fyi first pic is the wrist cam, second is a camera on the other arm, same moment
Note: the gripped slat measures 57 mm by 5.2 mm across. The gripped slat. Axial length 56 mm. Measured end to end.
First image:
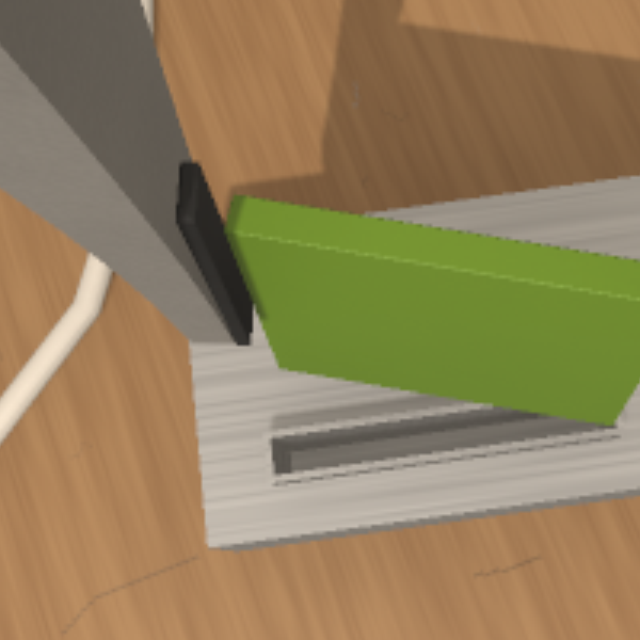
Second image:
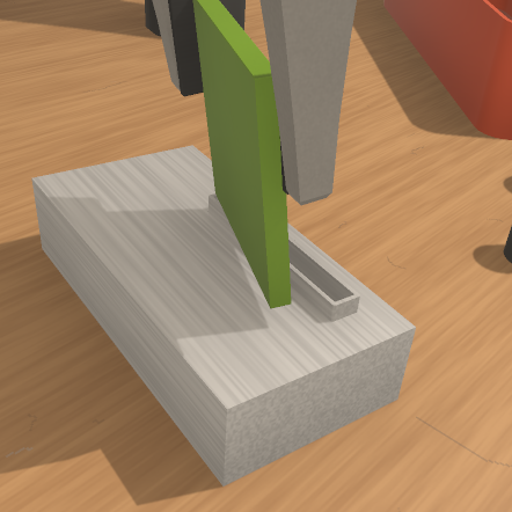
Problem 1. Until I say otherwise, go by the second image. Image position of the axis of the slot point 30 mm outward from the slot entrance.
[287, 139]

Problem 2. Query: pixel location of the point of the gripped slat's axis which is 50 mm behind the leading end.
[233, 57]

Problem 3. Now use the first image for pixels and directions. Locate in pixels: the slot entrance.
[442, 432]

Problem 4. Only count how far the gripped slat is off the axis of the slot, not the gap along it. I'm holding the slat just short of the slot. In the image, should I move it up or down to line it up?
down

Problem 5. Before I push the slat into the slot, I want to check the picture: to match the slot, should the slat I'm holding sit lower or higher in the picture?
lower

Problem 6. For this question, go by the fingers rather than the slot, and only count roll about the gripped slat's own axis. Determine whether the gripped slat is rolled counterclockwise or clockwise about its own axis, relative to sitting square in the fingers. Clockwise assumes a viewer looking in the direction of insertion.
clockwise

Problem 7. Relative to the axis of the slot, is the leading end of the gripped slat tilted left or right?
left

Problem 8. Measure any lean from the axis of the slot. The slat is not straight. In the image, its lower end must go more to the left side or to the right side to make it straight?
right

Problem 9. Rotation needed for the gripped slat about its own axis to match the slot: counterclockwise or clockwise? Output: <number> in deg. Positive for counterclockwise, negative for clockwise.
18

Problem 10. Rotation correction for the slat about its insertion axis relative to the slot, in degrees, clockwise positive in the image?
-18

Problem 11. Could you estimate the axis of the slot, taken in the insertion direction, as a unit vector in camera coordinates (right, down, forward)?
[0.03, 0.22, 0.98]

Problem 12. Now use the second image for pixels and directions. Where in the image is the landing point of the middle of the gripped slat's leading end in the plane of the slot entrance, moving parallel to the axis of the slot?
[249, 245]

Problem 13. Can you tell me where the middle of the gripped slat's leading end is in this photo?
[249, 243]

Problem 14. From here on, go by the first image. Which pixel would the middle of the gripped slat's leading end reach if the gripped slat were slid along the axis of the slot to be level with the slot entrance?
[447, 383]

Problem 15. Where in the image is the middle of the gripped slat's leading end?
[447, 382]

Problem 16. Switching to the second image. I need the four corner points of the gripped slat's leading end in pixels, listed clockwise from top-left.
[215, 194], [232, 190], [291, 304], [270, 309]

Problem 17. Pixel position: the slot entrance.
[278, 241]

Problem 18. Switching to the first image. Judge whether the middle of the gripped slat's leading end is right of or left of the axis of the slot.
right

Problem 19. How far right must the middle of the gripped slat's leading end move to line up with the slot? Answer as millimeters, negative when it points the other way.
-1

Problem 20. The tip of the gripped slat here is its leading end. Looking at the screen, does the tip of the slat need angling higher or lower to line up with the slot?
Higher

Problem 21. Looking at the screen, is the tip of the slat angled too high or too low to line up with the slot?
Too low

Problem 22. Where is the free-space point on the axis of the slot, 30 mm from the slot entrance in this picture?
[439, 406]

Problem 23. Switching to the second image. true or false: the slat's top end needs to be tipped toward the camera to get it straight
false

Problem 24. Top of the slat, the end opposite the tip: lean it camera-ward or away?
Away
